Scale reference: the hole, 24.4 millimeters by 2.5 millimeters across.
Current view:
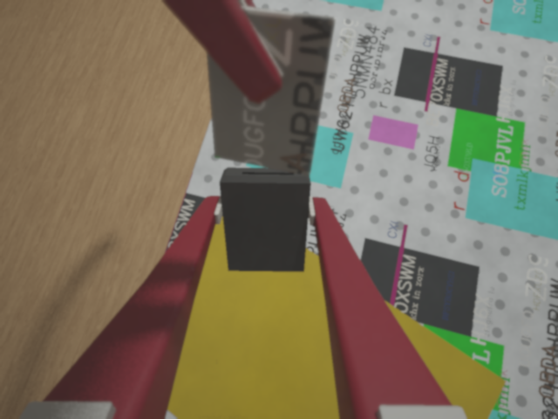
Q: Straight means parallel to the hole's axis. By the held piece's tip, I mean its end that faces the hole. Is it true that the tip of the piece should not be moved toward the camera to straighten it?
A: No

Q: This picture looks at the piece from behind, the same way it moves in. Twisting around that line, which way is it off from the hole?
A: Clockwise.

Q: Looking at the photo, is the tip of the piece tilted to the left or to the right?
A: To the left.

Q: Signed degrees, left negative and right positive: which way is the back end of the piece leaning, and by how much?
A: +3°

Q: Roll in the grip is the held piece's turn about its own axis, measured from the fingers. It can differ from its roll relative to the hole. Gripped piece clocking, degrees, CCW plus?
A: -13°

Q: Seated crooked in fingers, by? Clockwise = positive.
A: +13°

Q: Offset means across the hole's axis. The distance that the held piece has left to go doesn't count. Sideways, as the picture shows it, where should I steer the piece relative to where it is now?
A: Further right

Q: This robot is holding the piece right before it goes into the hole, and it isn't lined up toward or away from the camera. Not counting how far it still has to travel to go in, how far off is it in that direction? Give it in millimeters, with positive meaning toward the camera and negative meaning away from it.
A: +61.2 mm

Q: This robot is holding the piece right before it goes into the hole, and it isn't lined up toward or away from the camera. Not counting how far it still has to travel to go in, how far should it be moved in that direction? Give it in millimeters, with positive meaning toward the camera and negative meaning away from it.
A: -61.2 mm

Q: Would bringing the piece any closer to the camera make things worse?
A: Yes
